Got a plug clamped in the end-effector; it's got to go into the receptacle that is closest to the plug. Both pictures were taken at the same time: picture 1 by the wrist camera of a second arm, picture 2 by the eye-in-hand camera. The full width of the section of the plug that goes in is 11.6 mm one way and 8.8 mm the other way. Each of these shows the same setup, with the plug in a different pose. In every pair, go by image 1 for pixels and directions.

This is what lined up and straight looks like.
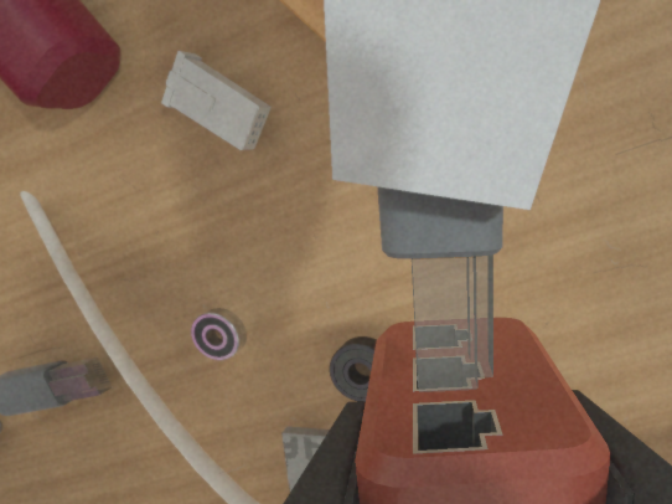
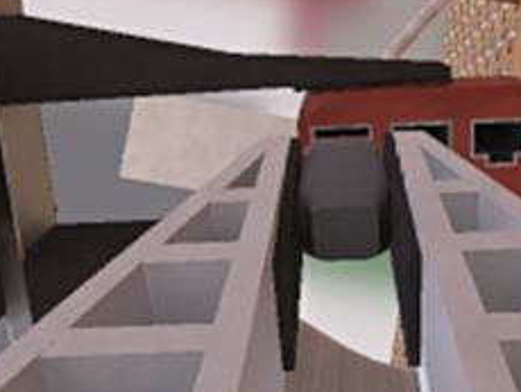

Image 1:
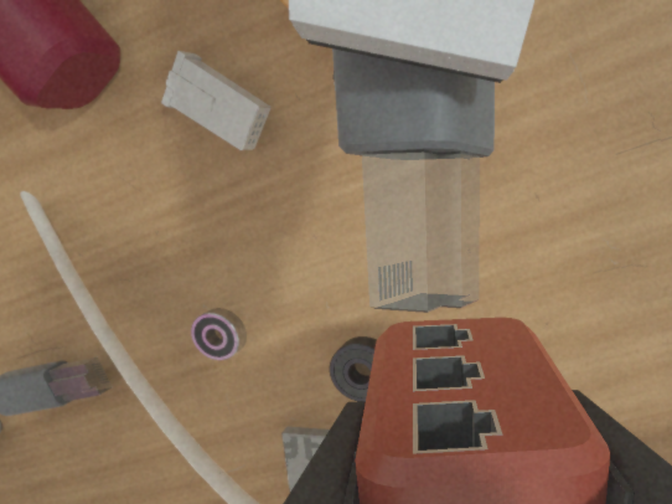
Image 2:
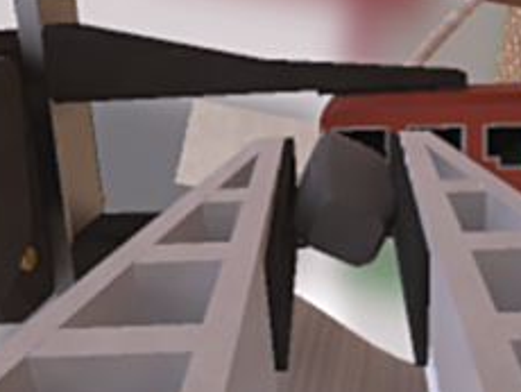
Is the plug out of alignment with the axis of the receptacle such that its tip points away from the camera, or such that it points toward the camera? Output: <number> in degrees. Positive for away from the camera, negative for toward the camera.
-5
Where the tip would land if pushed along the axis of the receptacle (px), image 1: (430, 436)

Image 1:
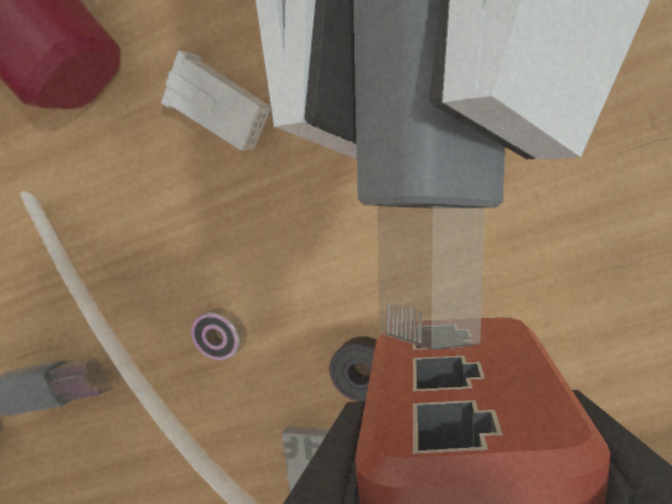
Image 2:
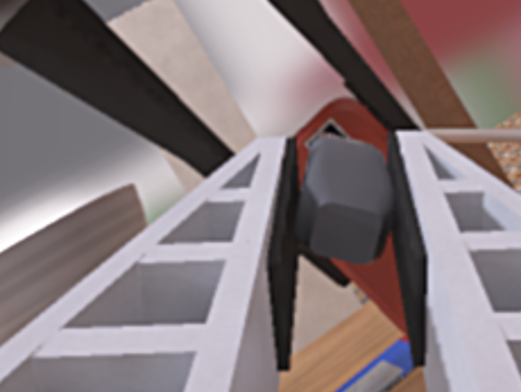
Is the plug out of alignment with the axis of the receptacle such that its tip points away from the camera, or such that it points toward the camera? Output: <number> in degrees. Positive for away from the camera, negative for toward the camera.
-8
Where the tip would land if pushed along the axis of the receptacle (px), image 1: (431, 425)
